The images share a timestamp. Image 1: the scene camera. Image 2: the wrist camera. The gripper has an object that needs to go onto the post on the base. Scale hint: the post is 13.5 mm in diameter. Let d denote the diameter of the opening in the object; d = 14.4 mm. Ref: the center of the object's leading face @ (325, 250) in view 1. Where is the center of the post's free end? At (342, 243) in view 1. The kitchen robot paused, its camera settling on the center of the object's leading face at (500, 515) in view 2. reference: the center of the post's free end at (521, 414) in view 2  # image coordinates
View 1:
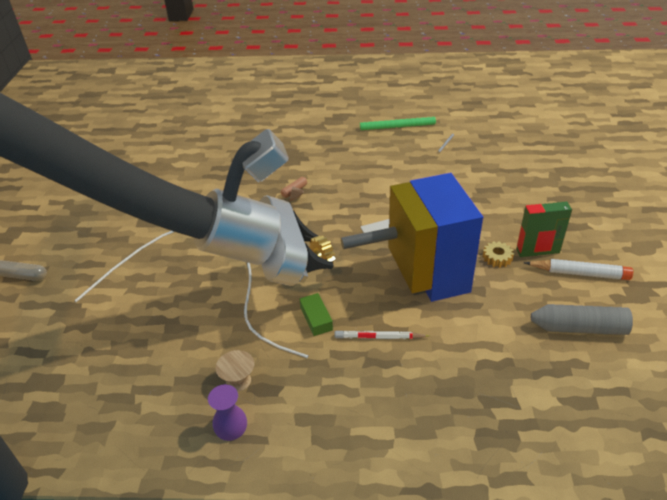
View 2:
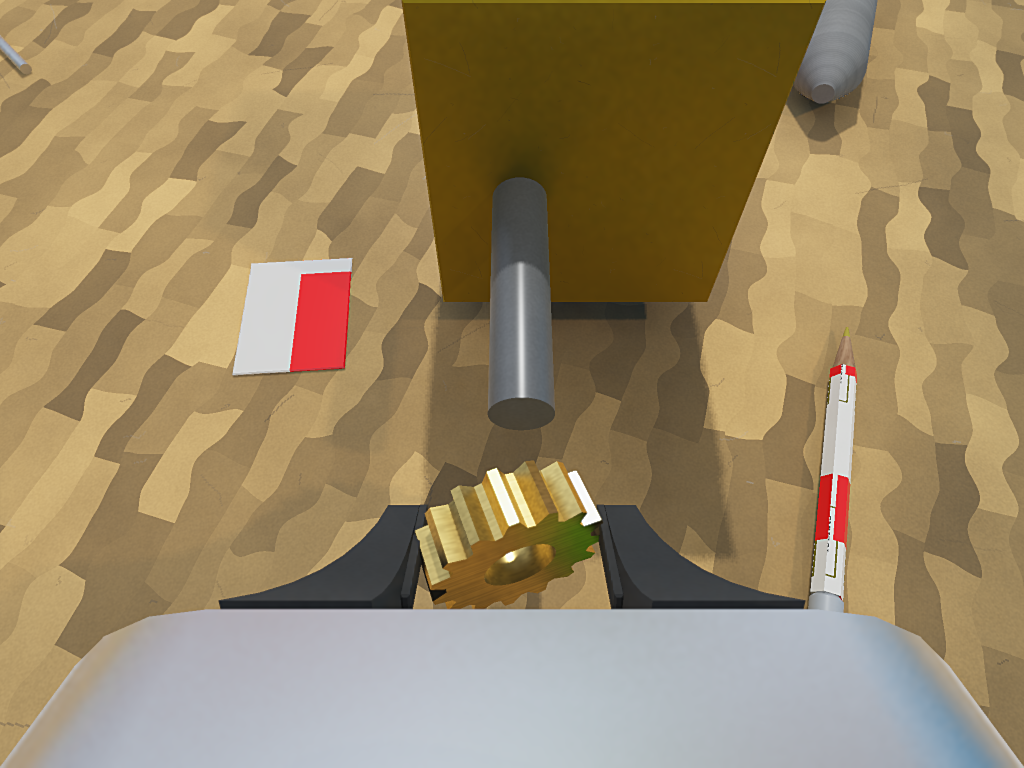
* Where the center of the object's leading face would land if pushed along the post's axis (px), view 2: (500, 434)
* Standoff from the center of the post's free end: 17.8 mm
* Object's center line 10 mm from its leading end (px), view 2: (518, 559)
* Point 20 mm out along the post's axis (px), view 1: (324, 247)
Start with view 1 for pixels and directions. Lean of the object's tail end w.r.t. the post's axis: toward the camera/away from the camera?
Toward
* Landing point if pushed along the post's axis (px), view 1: (341, 247)
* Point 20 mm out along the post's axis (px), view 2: (522, 509)
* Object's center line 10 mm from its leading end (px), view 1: (318, 253)
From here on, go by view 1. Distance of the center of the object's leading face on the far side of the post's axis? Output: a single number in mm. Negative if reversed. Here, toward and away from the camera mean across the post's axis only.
9.1
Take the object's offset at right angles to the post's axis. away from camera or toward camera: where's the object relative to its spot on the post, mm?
away from camera, 9.1 mm
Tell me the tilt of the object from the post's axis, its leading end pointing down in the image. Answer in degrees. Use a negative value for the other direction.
-9
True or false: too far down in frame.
True
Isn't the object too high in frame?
No
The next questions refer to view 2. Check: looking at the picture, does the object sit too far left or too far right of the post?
Too far left
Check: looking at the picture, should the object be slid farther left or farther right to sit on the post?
Farther right
